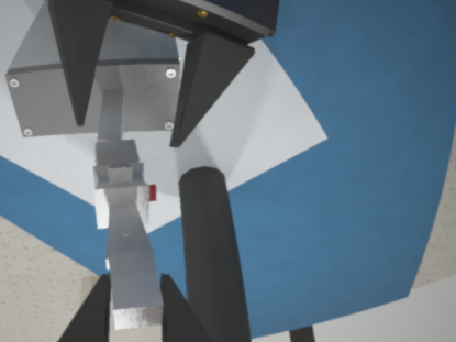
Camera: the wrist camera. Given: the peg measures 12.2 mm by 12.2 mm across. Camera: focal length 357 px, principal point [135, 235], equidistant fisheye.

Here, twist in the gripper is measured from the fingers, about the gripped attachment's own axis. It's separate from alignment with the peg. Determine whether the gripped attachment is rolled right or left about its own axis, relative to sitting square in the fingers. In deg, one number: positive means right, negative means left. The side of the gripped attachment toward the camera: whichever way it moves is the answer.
-1
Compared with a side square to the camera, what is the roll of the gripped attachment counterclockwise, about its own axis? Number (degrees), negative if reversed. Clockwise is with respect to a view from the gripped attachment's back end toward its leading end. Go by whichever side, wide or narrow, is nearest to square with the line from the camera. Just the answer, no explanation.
-4
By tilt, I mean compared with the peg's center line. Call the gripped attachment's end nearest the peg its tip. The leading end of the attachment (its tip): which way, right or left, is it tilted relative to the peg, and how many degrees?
Left, 6°
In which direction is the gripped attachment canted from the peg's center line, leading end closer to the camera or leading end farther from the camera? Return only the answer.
Farther
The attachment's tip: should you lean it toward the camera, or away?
toward
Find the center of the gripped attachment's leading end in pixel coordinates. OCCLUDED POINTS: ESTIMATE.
[115, 157]
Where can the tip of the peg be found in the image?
[110, 148]
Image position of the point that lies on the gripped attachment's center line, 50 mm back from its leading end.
[125, 226]
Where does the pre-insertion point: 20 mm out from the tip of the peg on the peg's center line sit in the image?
[107, 174]
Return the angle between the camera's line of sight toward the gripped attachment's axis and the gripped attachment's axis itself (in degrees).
33 degrees
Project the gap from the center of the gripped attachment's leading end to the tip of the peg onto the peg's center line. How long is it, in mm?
9 mm
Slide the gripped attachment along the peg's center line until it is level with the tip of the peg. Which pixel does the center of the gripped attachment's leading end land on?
[116, 145]
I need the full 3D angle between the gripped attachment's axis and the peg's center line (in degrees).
11 degrees
